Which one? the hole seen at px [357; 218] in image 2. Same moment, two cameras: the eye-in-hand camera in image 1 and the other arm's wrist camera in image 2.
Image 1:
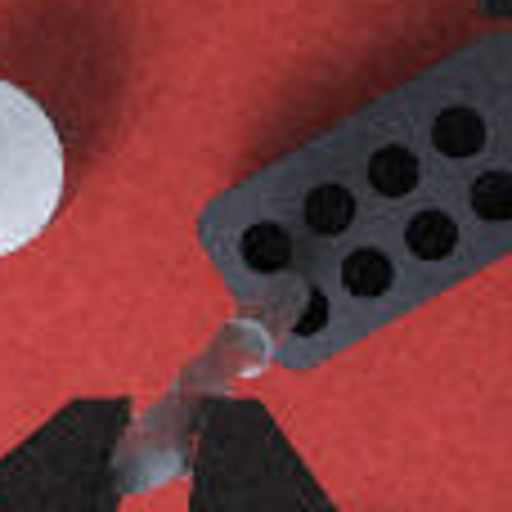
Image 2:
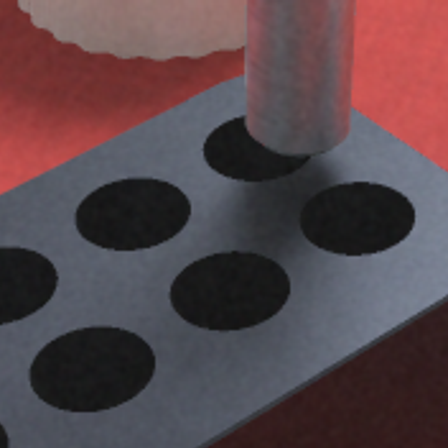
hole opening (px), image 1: x=266, y=247
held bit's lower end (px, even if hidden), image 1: x=285, y=293
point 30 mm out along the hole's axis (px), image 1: x=259, y=262
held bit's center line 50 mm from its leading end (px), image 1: x=243, y=347
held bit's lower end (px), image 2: x=297, y=133
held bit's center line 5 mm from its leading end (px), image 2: x=299, y=88
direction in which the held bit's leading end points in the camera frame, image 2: [-0.10, 0.69, 0.72]
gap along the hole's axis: 3.8 mm
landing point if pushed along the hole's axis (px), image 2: x=301, y=165
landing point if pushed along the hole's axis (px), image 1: x=286, y=291

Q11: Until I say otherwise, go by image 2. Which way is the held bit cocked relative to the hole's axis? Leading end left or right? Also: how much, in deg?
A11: left, 7°

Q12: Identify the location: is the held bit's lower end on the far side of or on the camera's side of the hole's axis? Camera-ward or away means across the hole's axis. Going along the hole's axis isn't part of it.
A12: far side

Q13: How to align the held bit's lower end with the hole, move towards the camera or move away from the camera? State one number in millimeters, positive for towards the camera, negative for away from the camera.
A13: 9.1

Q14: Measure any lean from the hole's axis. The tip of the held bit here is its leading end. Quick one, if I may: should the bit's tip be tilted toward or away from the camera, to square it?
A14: Away
